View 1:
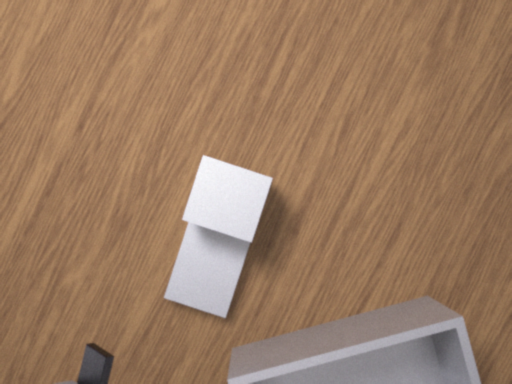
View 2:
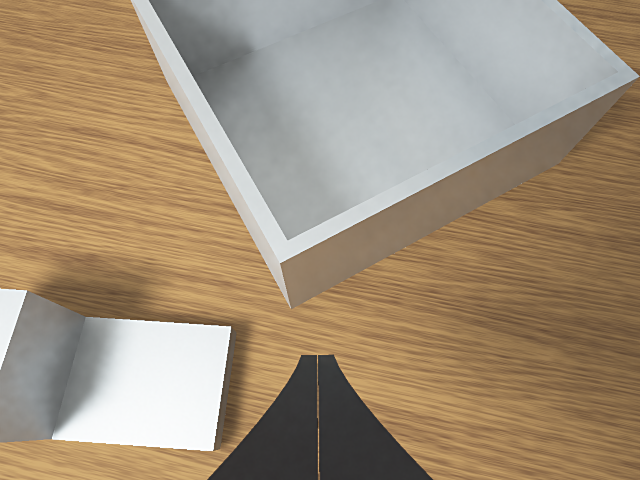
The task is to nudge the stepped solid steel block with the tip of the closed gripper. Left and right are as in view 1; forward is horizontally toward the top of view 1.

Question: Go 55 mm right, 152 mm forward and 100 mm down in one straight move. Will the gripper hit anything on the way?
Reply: Yes.
